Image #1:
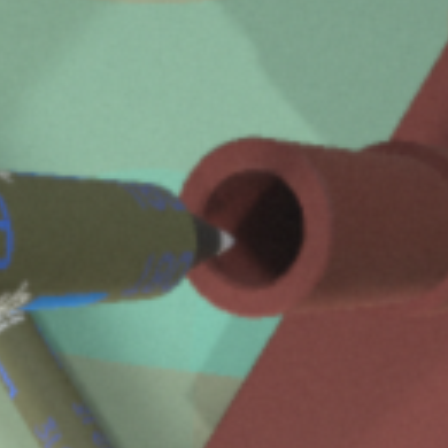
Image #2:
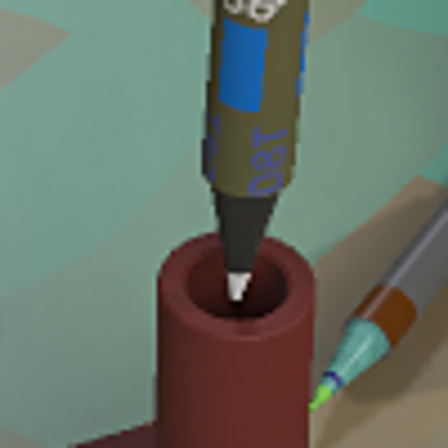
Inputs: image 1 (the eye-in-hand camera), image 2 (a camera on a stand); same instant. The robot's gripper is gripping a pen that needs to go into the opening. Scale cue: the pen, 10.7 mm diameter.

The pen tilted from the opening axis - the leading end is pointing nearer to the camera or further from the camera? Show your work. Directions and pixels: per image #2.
Leading end at [235, 297]
30 mm back along its center line: [253, 95]
If it were straight, that would be at [243, 105]
The difference has a component of 11.8 px further from the camera
At about 5.9 px/mm, that's 11.8 / 5.9 = 2.0 mm
Its rear end leans asin(2.0 / 30) = 4° that way, so its leading end points nearer to the camera
=> Nearer

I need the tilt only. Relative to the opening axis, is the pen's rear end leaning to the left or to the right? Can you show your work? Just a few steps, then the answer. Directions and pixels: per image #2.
Leading end at [235, 297]
30 mm back along its center line: [253, 95]
If it were straight, that would be at [243, 105]
The difference has a component of 9.9 px to the right
At about 8.91 px/mm, that's 9.9 / 8.91 = 1.1 mm
Its rear end leans asin(1.1 / 30) = 2° that way, so its leading end points to the left
=> Right

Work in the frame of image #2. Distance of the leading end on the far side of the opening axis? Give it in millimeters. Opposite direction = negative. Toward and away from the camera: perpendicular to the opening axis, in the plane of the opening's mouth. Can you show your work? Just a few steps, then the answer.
Image #2: leading end at [235, 297], opening at [236, 282]
Image #1: leading end at [227, 241], opening at [250, 227]
Let g be the gap along the axis, d the offset away from image #2's camera, and s the offset to the right in image #2
s ≈ 0.0 mm
In image #2 it looks -1.9 mm out along the axis: 0.72 g + 0.7 d = -1.9
In image #1 it looks 2.3 mm out along the axis: 0.45 g - 0.76 d - 0.47 s = 2.3
Solving: g = 0.2 mm, d = -2.9 mm
=> -2.9

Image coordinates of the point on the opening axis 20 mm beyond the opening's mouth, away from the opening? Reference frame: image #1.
[149, 225]

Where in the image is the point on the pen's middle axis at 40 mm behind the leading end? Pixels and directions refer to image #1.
[22, 241]

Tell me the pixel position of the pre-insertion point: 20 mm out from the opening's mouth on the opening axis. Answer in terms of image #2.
[241, 155]

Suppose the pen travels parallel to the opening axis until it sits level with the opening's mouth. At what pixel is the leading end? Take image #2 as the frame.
[235, 299]

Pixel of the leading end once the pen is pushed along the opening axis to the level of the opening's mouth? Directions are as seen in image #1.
[228, 241]
